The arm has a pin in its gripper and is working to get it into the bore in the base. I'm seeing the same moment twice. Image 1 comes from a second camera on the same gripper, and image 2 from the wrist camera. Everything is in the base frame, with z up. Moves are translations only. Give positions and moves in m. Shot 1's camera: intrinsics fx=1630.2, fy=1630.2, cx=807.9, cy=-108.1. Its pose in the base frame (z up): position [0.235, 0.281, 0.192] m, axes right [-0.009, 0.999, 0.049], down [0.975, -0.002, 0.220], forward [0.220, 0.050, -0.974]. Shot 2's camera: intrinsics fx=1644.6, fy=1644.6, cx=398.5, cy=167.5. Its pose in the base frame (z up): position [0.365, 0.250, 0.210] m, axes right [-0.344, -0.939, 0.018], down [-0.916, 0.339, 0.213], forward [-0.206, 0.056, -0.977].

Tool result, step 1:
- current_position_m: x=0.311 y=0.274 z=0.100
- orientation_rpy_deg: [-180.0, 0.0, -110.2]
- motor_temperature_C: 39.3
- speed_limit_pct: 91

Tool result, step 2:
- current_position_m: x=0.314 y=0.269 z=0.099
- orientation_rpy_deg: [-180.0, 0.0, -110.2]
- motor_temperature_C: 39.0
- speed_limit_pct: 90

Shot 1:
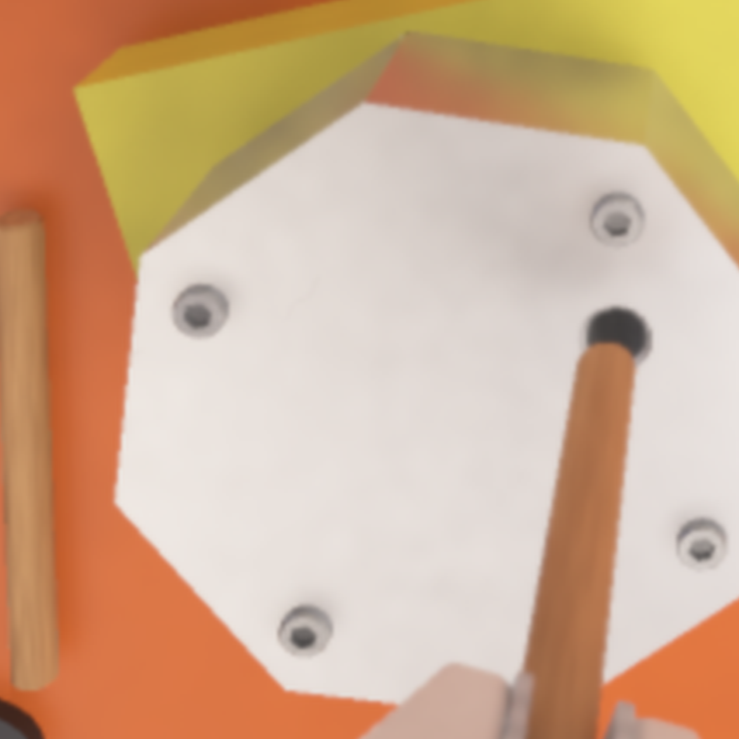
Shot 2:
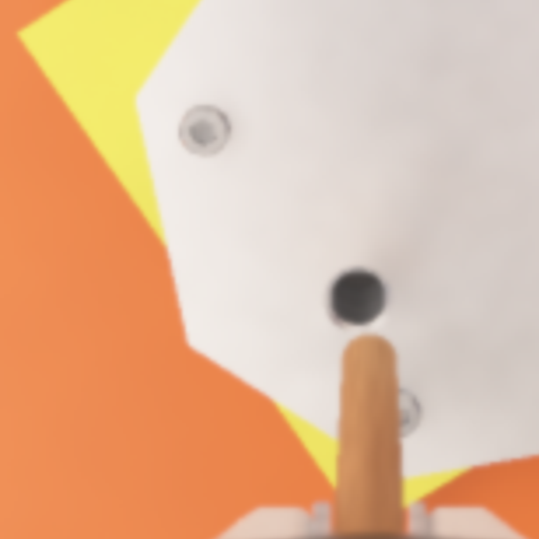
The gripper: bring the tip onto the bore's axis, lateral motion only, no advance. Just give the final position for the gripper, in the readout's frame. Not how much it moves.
x=0.317 y=0.269 z=0.099

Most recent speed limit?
90%

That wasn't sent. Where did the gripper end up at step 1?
x=0.311 y=0.274 z=0.100
